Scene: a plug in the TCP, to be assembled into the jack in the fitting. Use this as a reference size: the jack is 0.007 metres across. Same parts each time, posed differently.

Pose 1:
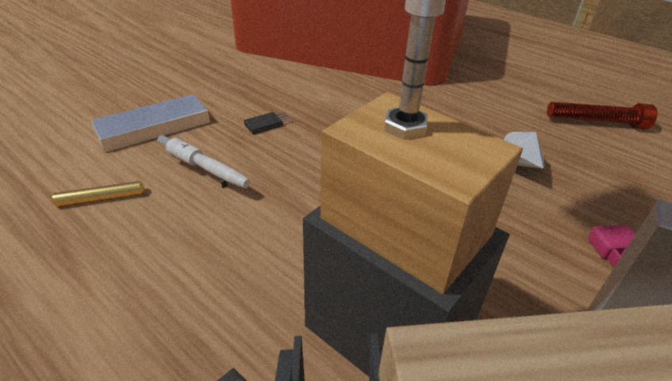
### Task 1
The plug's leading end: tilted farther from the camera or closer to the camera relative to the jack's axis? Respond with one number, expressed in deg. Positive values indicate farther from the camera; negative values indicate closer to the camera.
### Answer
0

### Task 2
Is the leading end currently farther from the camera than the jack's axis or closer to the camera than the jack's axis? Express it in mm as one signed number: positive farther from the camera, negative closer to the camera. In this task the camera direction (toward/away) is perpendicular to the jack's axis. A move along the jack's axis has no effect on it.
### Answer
0

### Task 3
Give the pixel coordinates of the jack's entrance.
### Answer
(406, 116)

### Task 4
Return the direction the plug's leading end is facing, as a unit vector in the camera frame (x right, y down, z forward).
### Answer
[-0.03, 0.76, 0.64]

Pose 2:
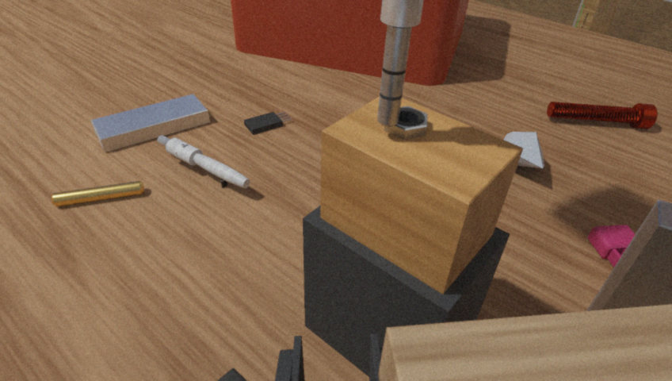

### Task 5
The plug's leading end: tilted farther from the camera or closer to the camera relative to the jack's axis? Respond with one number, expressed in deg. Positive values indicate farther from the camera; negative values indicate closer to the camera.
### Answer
-2

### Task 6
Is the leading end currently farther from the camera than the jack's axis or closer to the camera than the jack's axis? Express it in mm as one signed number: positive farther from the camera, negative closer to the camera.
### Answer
-7

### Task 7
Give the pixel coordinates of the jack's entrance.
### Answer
(406, 116)

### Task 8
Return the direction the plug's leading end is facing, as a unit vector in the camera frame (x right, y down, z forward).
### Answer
[-0.04, 0.78, 0.62]

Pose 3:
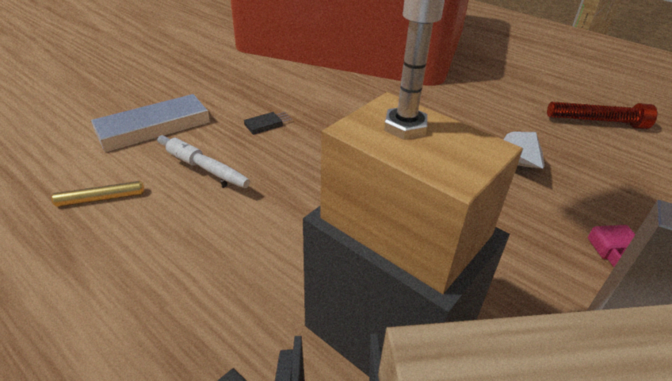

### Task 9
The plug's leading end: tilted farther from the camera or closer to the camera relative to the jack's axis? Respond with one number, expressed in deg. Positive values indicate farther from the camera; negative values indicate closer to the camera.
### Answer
0

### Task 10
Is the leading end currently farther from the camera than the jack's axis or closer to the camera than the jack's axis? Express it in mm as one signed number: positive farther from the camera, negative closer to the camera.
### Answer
0

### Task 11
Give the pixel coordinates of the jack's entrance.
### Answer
(406, 116)

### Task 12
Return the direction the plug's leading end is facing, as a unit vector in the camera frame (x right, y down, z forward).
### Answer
[-0.03, 0.76, 0.64]

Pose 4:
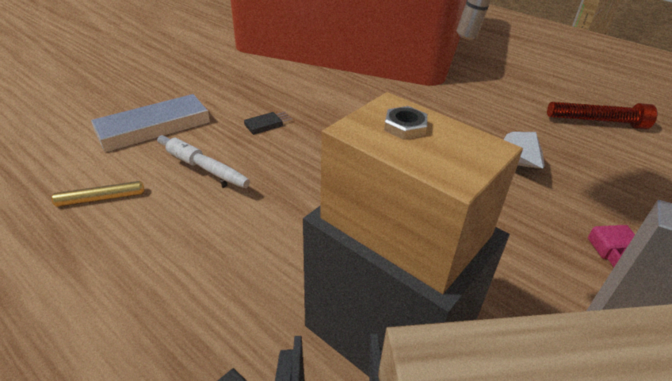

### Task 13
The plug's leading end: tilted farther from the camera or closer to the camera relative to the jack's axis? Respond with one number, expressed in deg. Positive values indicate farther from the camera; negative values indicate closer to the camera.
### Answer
+1

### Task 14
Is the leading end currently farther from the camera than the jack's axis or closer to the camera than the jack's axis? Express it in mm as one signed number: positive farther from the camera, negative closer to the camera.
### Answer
+15

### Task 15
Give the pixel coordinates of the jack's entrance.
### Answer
(406, 116)

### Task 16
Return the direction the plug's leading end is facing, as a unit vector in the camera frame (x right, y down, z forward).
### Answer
[-0.15, 0.72, 0.67]

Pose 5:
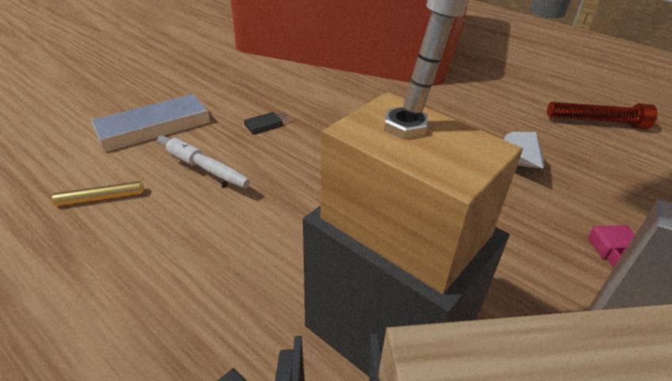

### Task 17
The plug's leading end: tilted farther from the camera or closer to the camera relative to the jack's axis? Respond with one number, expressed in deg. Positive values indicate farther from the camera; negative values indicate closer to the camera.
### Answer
-5

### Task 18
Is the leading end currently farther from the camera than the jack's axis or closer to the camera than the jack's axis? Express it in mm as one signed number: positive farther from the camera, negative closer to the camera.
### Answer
+1

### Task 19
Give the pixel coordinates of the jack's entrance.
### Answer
(406, 116)

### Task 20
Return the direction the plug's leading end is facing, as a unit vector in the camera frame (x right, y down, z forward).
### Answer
[-0.19, 0.79, 0.58]

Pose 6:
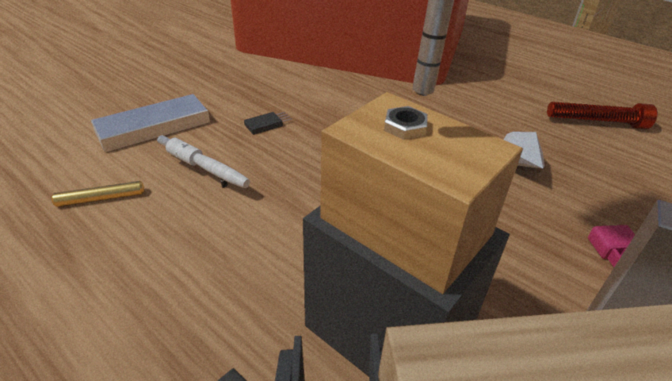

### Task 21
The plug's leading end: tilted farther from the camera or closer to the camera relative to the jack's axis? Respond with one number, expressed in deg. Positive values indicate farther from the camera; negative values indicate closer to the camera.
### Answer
-3

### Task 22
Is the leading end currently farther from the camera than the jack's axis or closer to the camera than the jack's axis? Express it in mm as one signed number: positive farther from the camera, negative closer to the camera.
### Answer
-2

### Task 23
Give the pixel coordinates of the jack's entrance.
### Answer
(406, 116)

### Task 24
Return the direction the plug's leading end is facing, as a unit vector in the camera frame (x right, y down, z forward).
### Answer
[-0.07, 0.79, 0.61]

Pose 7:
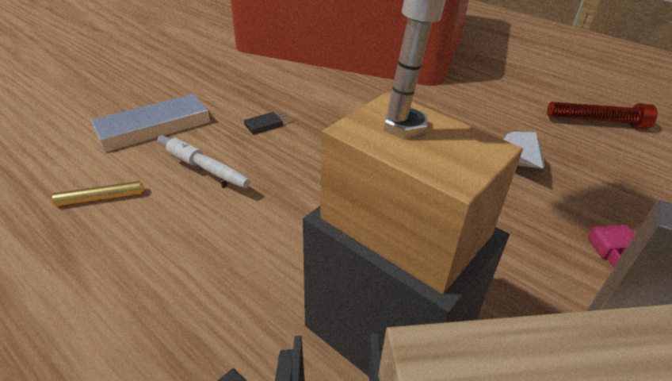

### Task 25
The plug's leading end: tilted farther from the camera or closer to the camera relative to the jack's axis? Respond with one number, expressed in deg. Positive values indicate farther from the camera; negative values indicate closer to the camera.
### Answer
-3

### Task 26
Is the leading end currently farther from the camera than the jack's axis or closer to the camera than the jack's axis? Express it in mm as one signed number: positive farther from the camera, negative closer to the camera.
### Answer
-5

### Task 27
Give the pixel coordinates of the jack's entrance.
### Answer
(406, 116)

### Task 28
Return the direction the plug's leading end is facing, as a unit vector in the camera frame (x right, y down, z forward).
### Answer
[-0.13, 0.78, 0.61]

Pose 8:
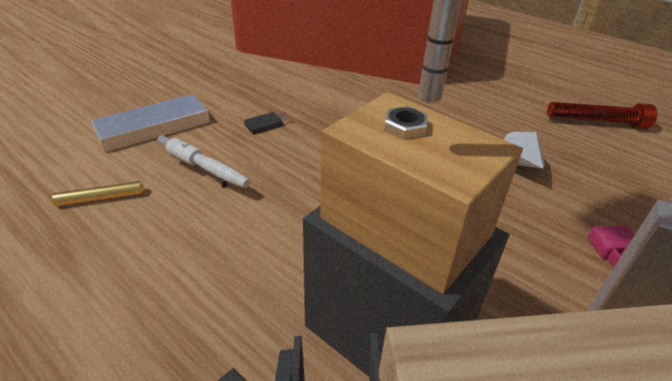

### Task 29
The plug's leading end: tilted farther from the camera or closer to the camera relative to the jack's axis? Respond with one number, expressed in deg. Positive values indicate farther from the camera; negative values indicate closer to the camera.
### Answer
0

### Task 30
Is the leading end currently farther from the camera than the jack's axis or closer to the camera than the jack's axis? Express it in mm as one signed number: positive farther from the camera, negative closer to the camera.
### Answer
-11

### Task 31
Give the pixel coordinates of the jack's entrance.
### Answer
(406, 116)

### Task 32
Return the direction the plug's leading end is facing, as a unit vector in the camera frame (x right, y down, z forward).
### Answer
[-0.03, 0.76, 0.64]
